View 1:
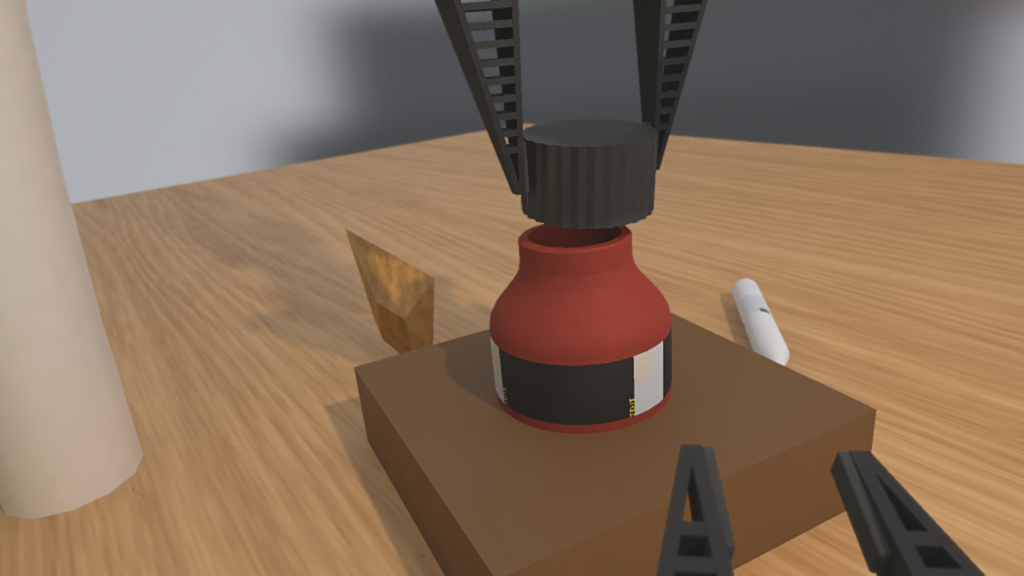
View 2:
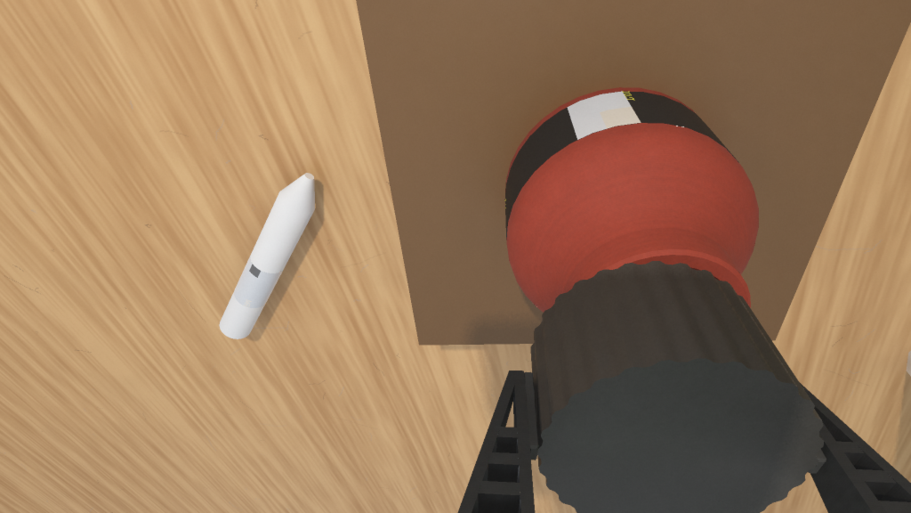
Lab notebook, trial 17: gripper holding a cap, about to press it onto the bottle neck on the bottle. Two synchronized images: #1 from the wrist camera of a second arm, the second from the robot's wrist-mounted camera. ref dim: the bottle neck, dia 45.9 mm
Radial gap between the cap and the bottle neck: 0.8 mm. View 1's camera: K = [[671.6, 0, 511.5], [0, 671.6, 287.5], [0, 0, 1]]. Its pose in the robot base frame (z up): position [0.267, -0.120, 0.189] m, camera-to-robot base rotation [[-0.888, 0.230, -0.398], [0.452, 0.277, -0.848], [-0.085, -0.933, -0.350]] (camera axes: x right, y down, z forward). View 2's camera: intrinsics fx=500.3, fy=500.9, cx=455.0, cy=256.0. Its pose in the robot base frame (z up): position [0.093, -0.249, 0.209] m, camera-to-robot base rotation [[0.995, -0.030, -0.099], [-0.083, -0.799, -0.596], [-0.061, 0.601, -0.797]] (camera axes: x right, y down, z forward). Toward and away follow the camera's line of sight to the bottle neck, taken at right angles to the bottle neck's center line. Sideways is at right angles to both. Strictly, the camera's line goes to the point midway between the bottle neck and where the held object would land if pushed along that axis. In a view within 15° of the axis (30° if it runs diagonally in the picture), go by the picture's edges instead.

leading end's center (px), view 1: (586, 207)
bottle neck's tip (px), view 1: (574, 233)
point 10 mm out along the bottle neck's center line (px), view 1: (572, 209)
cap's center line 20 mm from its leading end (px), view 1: (587, 158)
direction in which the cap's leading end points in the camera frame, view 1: [0.03, 0.91, 0.41]
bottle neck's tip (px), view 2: (656, 322)
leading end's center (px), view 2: (638, 350)
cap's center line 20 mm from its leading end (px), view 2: (659, 415)
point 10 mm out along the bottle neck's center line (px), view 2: (667, 351)
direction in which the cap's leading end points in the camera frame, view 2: [0.09, -0.53, 0.84]
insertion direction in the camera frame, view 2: [0.06, -0.60, 0.80]
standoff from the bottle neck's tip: 9.5 mm
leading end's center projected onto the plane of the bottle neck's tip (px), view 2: (630, 323)
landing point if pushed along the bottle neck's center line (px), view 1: (587, 230)

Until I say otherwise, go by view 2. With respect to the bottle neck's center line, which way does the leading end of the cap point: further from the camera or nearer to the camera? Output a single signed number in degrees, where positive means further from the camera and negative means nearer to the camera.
5

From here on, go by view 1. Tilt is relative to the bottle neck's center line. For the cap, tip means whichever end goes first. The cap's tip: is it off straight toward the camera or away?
Away, by 4°.

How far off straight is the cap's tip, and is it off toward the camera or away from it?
4°, away from the camera
